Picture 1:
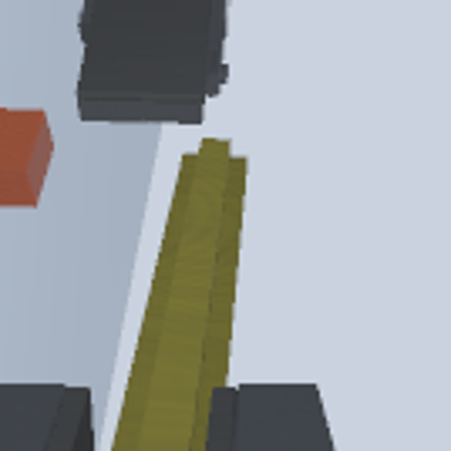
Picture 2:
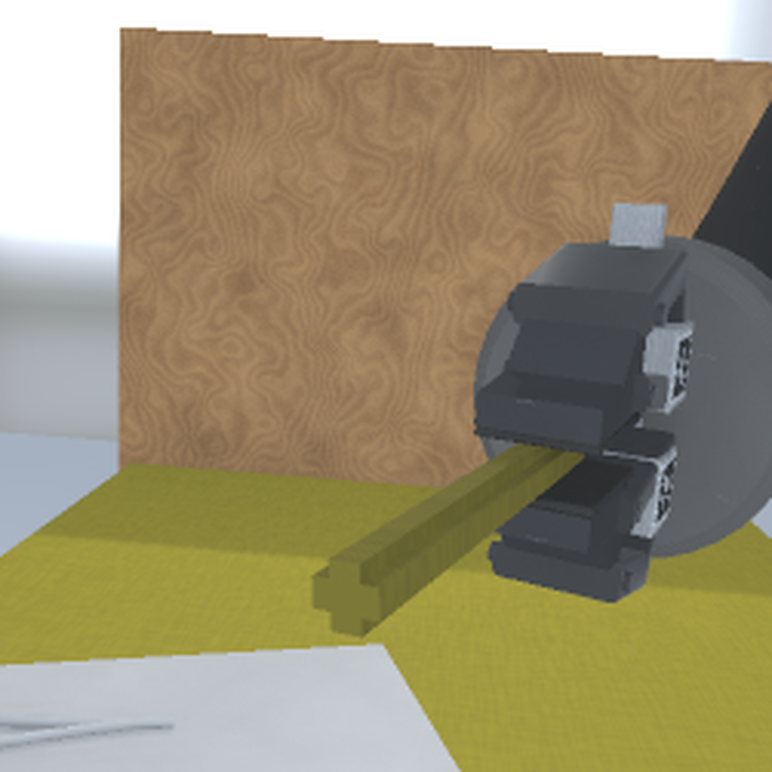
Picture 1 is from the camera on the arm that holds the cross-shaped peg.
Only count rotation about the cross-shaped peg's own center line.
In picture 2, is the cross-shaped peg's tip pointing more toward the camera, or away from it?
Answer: toward

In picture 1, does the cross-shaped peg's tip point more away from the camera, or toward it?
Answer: away
